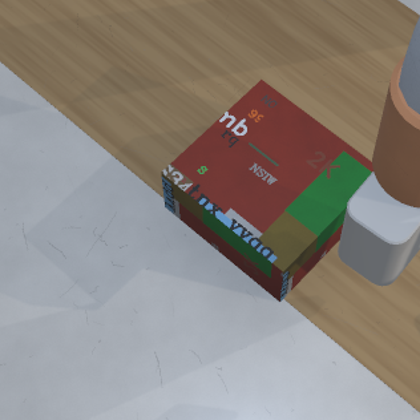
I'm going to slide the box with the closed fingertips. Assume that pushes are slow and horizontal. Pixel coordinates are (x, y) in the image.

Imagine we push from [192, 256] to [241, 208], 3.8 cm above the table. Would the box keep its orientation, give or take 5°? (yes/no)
yes
